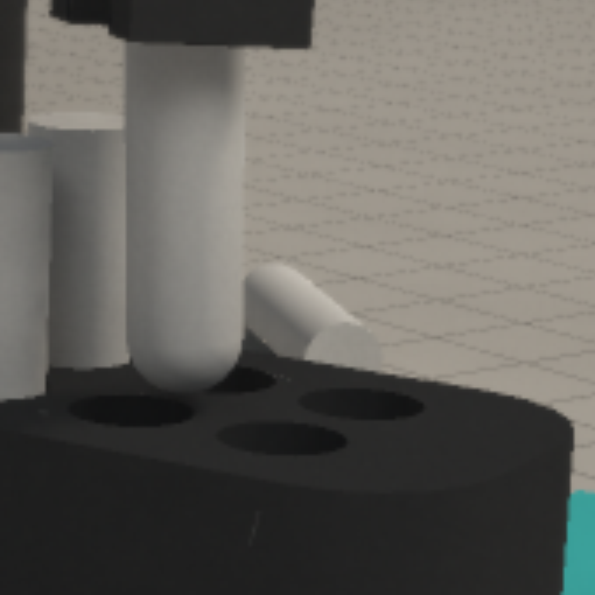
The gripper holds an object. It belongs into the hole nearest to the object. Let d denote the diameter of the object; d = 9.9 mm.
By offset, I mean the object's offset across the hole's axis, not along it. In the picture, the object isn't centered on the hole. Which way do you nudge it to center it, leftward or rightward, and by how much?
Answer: Leftward, 4 mm
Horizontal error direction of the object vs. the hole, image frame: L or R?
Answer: R
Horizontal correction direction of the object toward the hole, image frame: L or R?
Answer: L
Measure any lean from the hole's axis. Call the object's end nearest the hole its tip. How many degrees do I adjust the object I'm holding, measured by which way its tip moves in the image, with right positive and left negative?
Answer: -2°
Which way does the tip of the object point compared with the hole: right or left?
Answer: Right
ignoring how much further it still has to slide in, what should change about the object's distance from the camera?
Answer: make it closer
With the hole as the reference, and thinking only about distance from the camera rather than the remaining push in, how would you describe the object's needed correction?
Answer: Closer to the camera
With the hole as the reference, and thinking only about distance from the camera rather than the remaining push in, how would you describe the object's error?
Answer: Further from the camera than the target
